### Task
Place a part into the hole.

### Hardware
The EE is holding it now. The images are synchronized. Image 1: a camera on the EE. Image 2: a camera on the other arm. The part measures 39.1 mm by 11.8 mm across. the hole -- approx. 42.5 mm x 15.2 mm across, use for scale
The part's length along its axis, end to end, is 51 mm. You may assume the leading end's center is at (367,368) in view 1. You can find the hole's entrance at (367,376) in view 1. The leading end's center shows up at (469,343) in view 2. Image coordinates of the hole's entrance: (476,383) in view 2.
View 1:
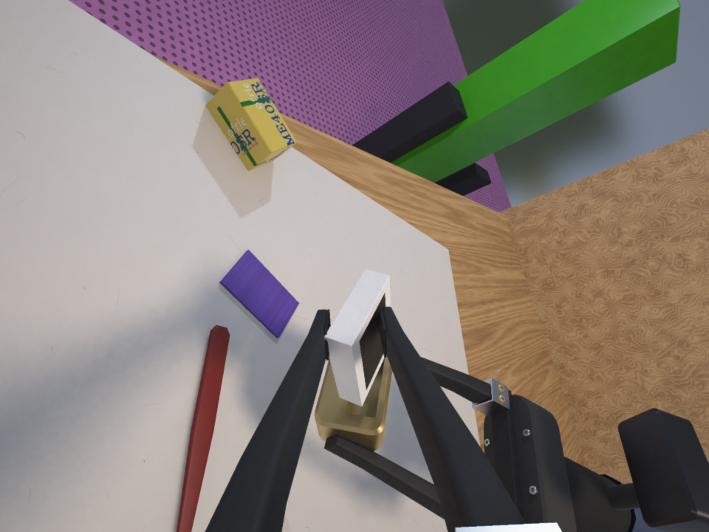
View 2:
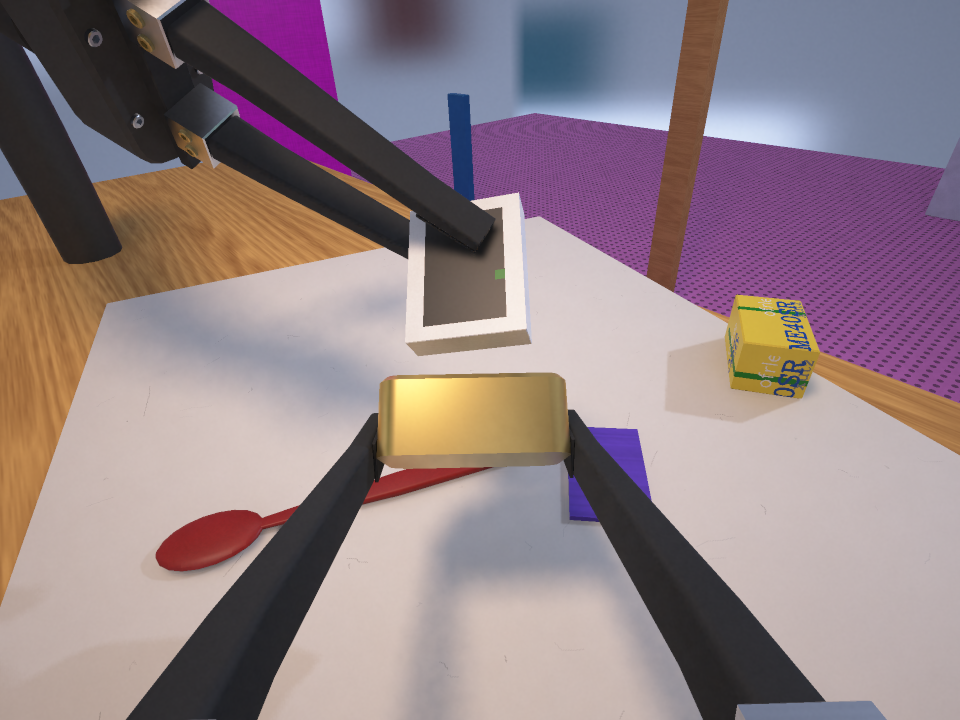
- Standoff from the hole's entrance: 1.32 cm
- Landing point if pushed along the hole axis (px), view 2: (469,383)
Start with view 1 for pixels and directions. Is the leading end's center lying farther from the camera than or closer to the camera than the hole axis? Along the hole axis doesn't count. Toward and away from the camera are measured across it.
Closer
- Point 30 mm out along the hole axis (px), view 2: (474,296)
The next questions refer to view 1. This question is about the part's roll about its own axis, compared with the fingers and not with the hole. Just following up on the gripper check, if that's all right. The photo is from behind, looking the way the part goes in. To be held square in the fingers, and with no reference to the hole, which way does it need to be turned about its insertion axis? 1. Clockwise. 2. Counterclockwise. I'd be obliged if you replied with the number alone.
2
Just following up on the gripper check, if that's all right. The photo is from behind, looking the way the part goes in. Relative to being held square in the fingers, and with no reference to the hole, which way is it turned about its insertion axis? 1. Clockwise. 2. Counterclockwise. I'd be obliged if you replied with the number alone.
1
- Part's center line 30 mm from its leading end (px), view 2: (468,263)
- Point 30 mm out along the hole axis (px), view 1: (367,346)
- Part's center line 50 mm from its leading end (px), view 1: (359,305)
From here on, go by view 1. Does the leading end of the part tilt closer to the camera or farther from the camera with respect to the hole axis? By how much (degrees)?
Closer, 0.9°
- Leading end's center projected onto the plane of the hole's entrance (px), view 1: (367,380)
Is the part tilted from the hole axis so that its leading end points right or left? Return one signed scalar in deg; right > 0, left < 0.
3.6
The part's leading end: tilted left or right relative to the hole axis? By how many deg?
Right, 3.6°
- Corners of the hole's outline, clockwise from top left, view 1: (360,341), (386,345), (375,418), (345,412)
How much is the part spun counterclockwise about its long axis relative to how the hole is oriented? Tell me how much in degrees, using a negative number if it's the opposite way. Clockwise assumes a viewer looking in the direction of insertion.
-13.9
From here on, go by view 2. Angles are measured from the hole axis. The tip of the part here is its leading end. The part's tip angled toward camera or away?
toward
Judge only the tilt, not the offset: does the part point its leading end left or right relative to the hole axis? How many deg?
Left, 0.3°
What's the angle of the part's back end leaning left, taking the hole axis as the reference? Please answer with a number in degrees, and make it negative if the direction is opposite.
-0.3
